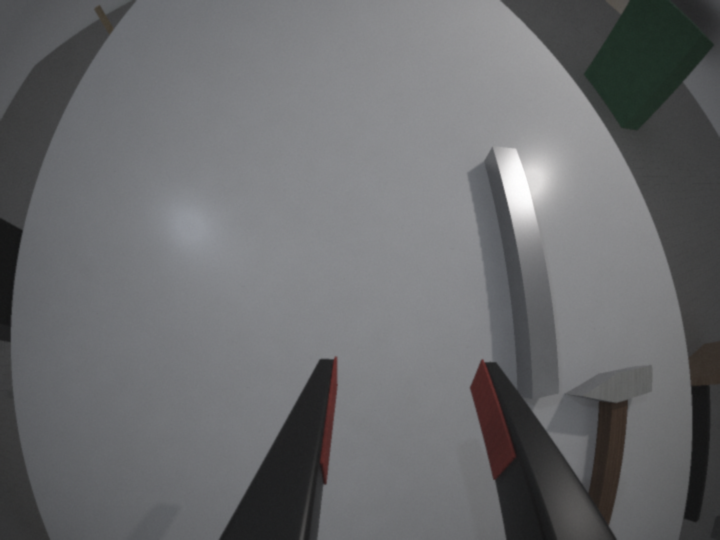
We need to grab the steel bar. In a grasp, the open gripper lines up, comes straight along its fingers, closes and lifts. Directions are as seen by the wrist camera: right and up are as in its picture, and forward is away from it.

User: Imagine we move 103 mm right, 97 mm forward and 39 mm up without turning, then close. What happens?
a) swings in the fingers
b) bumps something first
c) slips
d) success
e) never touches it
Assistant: d

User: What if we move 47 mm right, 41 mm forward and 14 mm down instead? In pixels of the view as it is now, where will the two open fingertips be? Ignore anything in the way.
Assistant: (440, 369) and (525, 366)

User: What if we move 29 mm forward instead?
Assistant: (343, 349) and (452, 352)

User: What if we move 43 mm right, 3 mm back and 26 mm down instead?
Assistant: (456, 436) and (562, 422)

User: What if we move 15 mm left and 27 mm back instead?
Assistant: (273, 401) and (457, 409)
